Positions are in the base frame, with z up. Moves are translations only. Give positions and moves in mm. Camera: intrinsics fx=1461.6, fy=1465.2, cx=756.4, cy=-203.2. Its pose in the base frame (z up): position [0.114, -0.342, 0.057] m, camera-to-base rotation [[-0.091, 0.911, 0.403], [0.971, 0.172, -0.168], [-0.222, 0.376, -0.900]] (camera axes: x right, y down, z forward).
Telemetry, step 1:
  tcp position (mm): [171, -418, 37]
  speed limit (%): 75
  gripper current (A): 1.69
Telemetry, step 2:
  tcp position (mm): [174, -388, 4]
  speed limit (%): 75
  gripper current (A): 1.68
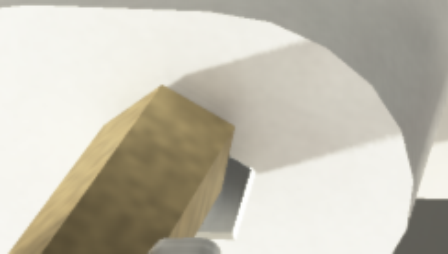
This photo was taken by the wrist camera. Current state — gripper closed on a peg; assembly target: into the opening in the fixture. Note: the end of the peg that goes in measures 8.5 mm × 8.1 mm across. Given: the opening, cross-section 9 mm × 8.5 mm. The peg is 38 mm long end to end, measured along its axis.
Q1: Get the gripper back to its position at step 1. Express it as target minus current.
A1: [-3, -30, 33]
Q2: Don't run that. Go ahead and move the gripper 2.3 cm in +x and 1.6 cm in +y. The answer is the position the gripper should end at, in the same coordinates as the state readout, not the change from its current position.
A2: [197, -372, 4]
